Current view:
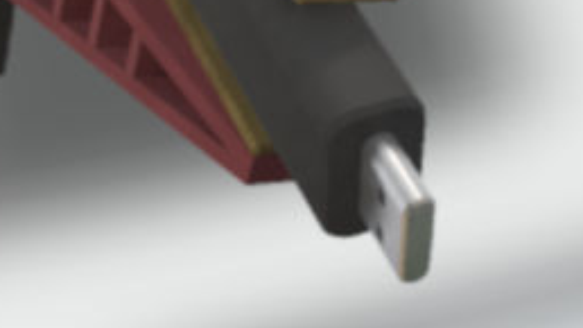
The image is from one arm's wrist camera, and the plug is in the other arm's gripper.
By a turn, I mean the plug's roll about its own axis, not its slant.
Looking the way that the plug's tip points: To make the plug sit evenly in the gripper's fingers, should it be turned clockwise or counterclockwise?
counterclockwise
